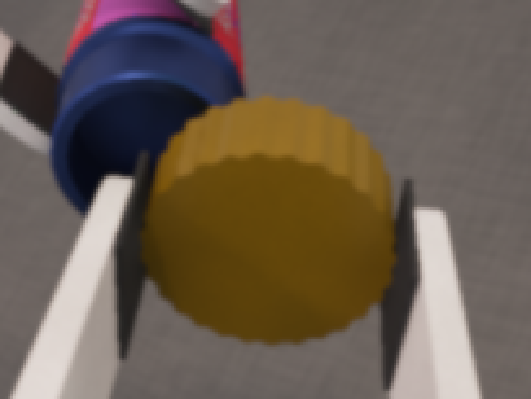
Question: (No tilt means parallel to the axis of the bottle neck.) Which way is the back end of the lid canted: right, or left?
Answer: It's canted left.

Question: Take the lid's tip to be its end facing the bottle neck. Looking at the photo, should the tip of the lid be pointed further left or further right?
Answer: It should be pointed further left.

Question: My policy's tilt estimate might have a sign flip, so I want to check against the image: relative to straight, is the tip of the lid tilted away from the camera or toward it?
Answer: The tip is tilted toward the camera.

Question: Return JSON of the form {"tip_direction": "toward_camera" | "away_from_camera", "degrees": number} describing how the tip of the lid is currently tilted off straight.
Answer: {"tip_direction": "toward_camera", "degrees": 6}

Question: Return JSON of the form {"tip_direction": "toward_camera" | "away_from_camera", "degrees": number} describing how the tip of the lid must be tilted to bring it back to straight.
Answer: {"tip_direction": "away_from_camera", "degrees": 6}

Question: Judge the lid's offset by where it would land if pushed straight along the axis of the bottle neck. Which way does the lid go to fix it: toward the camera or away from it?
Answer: Toward the camera, 1.1 mm.

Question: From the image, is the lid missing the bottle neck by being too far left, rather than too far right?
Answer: No

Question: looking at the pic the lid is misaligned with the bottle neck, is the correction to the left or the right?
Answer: to the left

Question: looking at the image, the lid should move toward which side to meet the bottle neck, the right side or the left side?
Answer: the left side
